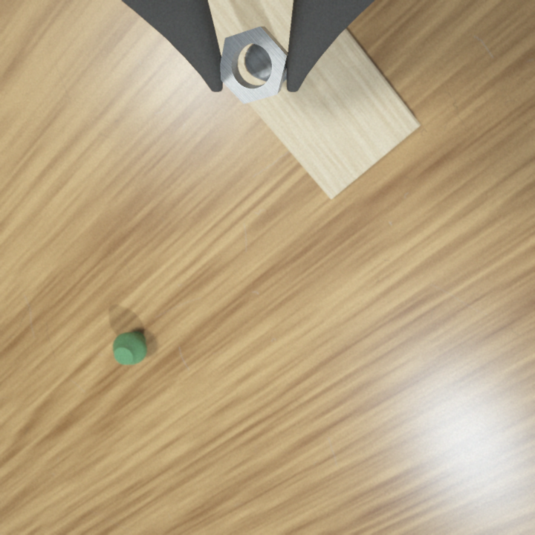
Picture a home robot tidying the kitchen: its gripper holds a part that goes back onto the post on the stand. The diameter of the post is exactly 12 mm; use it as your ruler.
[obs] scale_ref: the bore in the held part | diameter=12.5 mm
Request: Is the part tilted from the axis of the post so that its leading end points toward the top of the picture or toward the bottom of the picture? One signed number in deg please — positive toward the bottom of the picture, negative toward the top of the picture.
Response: -9

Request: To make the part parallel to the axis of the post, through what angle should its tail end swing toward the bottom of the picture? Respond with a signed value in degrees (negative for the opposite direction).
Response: -9

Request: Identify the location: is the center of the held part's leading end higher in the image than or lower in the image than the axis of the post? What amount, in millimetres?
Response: Lower, 2 mm
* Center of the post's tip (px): (260, 60)
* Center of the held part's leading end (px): (256, 64)
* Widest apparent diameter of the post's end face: 37 px
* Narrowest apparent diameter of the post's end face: 33 px
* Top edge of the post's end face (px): (260, 41)
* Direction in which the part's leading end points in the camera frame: [0.14, -0.48, 0.87]
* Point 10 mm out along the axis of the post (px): (256, 56)
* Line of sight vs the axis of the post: 10 degrees

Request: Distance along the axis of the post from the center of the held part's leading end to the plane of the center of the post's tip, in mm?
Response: Unclear from nearly end-on: roughly 0 to 15 mm. A side view would settle it.
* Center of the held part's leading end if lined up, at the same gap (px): (256, 57)
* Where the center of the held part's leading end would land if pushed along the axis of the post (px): (260, 66)
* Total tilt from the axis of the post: 9 degrees
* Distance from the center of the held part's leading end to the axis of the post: 2 mm
